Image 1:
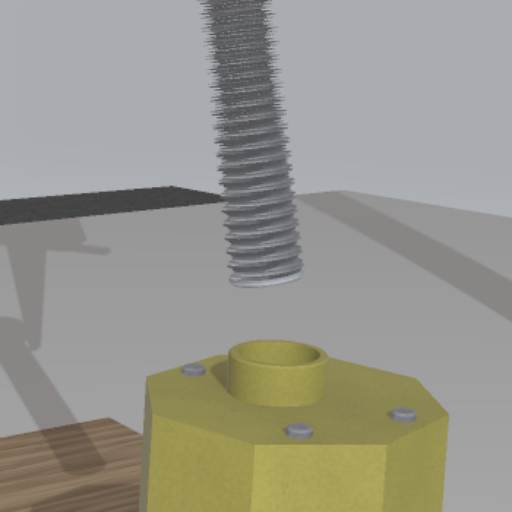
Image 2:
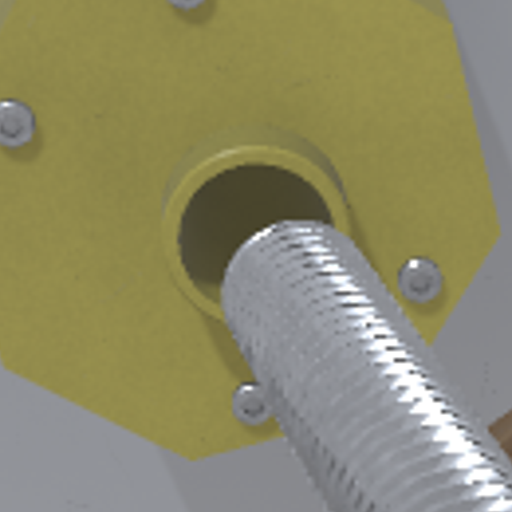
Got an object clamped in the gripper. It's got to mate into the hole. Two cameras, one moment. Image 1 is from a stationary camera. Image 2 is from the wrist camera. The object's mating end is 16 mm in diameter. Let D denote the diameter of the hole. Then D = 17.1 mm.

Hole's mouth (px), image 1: (279, 352)
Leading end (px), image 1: (267, 279)
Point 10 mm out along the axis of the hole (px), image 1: (282, 304)
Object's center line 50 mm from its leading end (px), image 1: (240, 36)
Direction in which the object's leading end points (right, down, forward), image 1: [0.11, 0.99, 0.06]
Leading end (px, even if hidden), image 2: (294, 290)
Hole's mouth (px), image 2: (256, 240)
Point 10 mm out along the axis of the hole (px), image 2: (260, 273)
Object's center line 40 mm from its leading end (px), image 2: (391, 447)
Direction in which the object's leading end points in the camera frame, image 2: [-0.24, -0.50, 0.83]
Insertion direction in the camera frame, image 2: [-0.07, -0.52, 0.85]
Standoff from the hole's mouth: 14.8 mm
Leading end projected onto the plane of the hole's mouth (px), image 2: (287, 240)
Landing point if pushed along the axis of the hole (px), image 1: (262, 351)

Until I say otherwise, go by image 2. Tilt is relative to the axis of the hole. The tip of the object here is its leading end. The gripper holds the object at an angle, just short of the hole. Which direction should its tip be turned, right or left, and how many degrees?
Right, 10 degrees

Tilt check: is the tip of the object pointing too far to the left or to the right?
left

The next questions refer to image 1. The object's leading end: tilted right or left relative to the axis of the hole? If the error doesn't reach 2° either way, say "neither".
Right

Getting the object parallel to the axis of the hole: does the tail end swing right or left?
Right
